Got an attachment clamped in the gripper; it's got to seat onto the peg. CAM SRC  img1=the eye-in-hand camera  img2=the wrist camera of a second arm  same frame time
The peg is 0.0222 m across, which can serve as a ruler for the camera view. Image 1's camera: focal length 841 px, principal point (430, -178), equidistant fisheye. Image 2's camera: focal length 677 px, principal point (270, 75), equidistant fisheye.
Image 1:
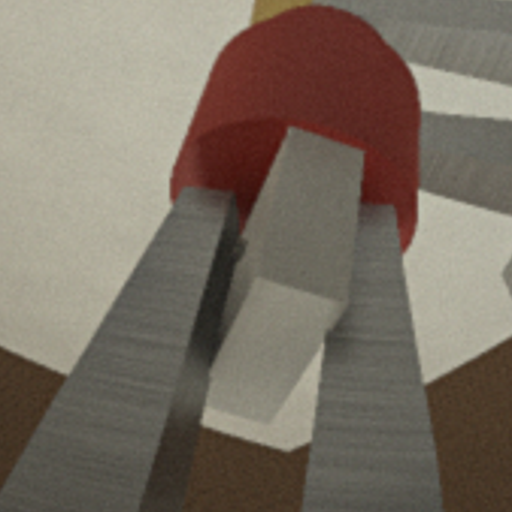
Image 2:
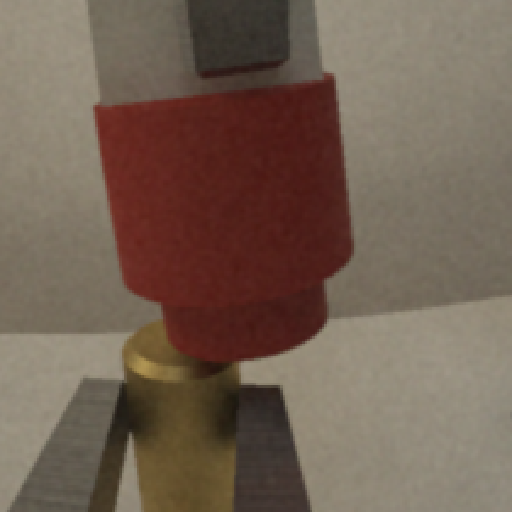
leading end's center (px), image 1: (321, 65)
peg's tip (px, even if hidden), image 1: (289, 94)
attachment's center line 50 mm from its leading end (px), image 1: (284, 247)
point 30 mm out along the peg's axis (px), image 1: (282, 180)
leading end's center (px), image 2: (247, 323)
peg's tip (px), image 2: (180, 340)
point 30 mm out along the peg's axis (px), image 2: (172, 189)
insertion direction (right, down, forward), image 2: [0.00, 0.99, 0.15]
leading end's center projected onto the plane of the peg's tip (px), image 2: (247, 349)
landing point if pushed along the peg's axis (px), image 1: (321, 51)
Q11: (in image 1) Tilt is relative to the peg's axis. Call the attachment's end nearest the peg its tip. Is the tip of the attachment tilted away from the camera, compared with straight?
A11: No
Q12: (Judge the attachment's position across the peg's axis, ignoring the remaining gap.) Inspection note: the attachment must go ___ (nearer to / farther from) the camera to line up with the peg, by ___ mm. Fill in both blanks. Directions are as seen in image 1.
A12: Farther from, 11 mm
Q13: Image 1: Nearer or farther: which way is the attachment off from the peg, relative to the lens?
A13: Nearer
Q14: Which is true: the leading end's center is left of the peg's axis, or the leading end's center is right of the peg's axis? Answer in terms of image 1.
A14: right
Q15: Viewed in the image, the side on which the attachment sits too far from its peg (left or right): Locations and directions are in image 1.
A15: Right
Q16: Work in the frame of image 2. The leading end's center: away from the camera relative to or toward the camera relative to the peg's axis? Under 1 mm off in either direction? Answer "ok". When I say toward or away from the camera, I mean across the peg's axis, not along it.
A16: toward
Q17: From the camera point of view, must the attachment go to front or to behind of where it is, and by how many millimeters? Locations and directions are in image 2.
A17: To behind, 4 mm
